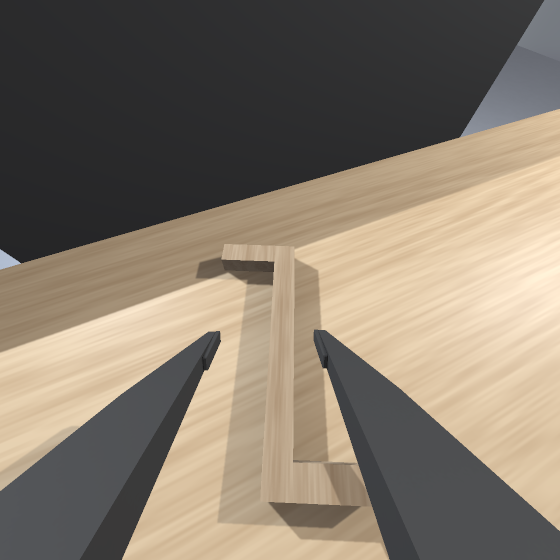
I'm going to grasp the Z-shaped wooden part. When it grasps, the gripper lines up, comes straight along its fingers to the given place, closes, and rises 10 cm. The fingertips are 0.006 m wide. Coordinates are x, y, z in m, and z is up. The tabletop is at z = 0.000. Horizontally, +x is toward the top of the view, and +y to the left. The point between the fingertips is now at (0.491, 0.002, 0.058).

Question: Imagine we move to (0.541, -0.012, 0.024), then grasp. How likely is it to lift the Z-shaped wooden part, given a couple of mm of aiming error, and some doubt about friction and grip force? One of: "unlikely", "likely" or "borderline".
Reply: unlikely
